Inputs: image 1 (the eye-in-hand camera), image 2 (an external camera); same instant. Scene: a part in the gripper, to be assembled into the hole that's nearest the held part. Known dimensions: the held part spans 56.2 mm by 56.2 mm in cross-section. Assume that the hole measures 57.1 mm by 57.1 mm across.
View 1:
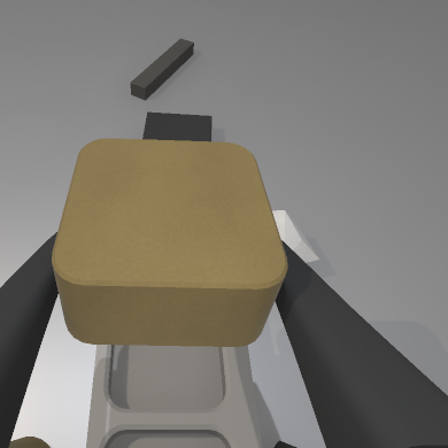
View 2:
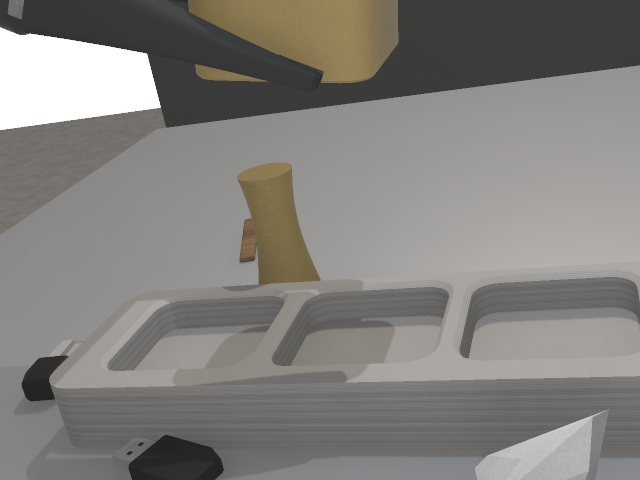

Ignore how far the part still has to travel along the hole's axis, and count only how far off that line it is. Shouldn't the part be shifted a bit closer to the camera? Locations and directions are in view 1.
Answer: No
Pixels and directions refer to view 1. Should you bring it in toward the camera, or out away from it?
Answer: Out away from it
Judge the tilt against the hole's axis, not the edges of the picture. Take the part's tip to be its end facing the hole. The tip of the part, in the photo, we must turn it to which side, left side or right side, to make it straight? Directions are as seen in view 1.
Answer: right
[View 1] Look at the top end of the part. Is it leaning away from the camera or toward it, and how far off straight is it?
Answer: Away from the camera, 9 degrees
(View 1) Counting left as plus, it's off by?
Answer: 1.8 mm
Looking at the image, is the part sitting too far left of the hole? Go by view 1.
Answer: Yes
